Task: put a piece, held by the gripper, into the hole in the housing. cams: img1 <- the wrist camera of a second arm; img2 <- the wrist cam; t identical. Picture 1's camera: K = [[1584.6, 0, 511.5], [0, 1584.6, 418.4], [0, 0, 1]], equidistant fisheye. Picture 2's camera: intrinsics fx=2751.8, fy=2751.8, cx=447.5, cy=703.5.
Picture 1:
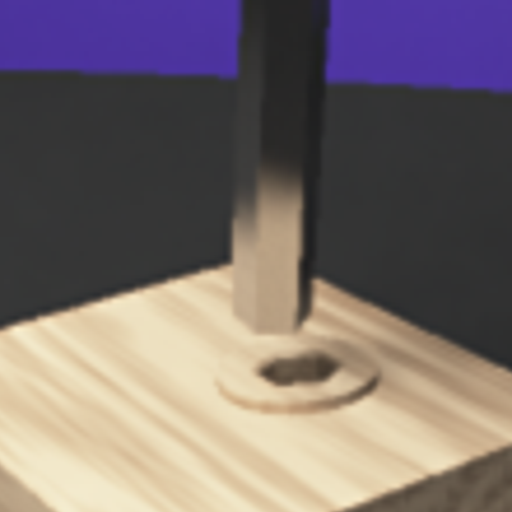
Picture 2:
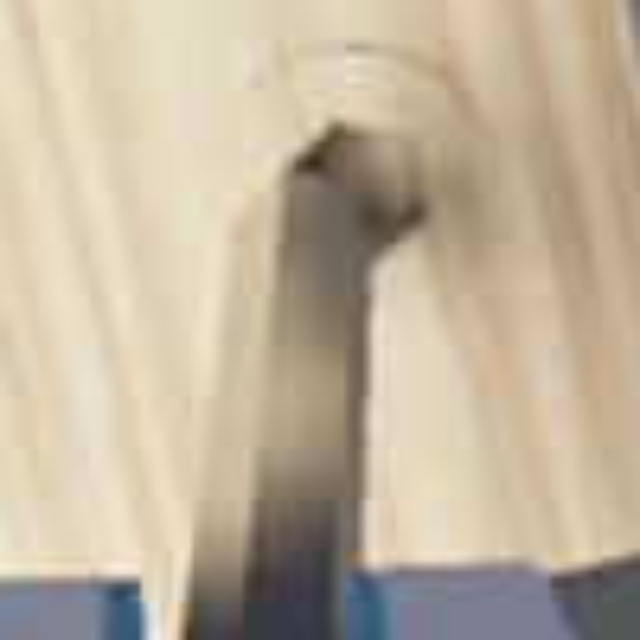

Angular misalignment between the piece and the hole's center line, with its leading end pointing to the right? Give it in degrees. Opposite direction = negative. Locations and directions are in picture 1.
-4
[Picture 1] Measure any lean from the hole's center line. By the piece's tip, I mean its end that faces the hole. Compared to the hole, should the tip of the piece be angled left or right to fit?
Right.
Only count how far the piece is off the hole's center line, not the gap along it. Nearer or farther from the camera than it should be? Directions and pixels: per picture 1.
nearer
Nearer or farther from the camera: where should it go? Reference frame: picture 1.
farther
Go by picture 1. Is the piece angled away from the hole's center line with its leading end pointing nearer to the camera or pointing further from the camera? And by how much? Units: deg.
15 degrees further
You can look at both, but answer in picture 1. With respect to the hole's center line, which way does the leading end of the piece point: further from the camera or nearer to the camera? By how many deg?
15 degrees further
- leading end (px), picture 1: [272, 317]
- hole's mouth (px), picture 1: [297, 367]
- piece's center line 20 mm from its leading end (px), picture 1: [277, 169]
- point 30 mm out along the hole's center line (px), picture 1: [285, 121]
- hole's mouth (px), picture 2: [353, 197]
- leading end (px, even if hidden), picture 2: [304, 230]
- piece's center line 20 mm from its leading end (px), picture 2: [292, 385]
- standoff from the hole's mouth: 7 mm
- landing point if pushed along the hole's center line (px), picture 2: [308, 209]
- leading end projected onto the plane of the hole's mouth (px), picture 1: [276, 374]
